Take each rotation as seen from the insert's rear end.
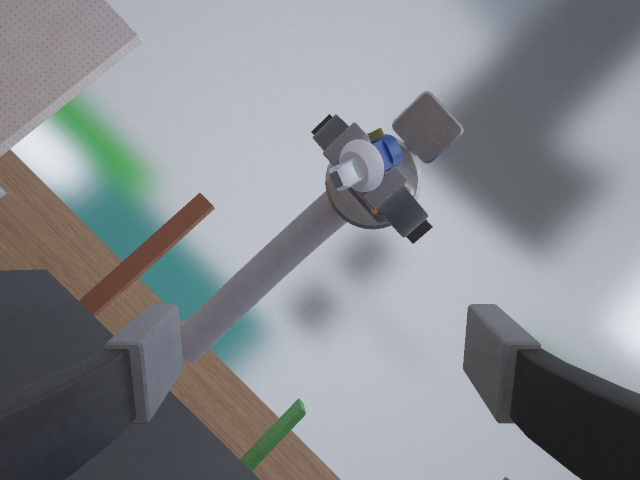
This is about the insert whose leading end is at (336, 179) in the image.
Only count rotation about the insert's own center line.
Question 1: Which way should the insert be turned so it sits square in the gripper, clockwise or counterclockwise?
clockwise
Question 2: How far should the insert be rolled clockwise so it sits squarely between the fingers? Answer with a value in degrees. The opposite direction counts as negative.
20
